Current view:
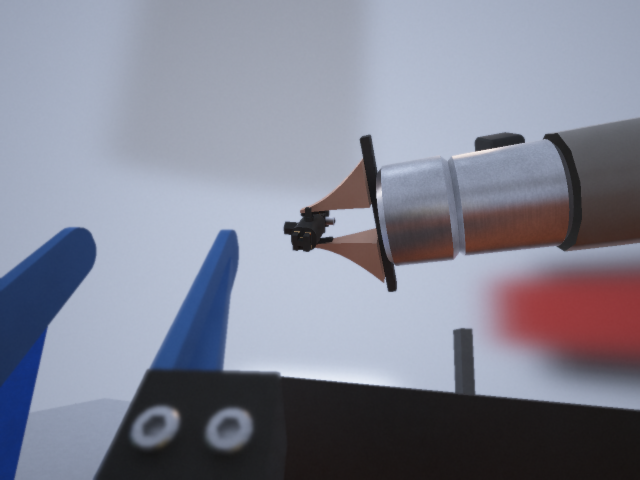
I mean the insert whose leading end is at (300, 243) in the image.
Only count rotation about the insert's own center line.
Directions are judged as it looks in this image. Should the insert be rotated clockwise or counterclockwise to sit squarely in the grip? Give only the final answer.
Counterclockwise

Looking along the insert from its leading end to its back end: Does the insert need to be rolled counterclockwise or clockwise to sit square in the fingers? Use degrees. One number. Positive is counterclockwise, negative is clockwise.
13

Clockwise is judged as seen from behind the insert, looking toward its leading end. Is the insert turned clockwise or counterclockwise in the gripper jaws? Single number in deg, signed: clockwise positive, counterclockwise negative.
-13
